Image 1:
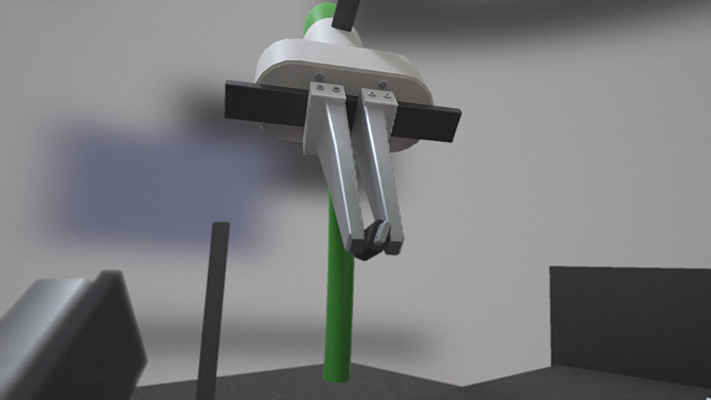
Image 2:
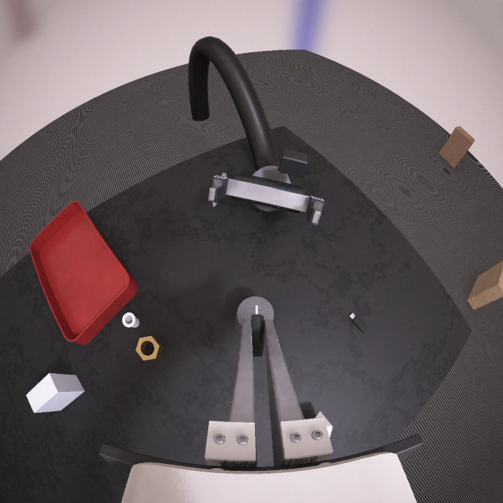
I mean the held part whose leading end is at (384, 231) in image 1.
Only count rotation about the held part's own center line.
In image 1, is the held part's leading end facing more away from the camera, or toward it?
toward
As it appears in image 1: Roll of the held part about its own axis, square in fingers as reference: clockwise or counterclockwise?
clockwise
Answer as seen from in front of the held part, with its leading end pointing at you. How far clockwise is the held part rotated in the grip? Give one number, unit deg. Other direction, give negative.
18.6
